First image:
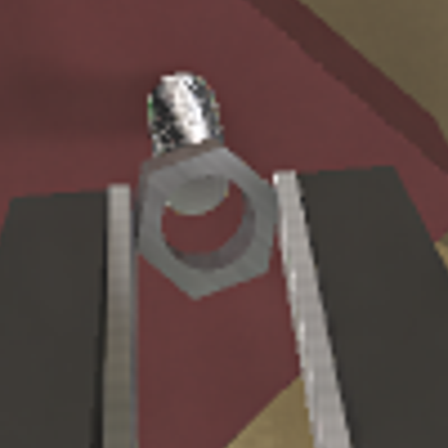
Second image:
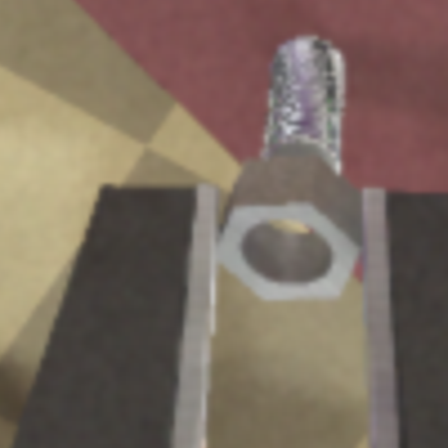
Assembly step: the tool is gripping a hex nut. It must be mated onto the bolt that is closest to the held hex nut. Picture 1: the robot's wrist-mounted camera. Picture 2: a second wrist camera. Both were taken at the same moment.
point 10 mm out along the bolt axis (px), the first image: (201, 241)
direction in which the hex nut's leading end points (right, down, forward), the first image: [-0.10, -0.04, 0.99]
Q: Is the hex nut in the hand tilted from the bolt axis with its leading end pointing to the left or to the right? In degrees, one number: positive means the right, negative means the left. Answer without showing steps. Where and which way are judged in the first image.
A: -6
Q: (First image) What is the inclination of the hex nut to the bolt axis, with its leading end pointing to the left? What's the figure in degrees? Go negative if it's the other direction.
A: 6
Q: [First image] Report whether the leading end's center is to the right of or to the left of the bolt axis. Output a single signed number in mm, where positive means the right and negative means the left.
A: 0.1
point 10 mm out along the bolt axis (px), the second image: (295, 246)
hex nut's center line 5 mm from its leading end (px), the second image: (286, 251)
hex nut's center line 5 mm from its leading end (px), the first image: (208, 222)
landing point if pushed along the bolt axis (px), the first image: (194, 183)
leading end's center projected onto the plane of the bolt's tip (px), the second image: (299, 169)
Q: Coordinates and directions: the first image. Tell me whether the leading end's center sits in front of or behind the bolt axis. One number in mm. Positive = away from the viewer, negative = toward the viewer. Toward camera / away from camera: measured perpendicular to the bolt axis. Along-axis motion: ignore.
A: 0.2
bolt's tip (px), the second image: (300, 170)
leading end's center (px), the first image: (198, 208)
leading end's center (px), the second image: (296, 201)
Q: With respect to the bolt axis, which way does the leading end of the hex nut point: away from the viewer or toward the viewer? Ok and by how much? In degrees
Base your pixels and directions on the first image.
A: away, 13 degrees
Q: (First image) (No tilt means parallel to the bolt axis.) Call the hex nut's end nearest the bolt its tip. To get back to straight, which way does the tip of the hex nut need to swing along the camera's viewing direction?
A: Toward the camera
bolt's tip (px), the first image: (193, 182)
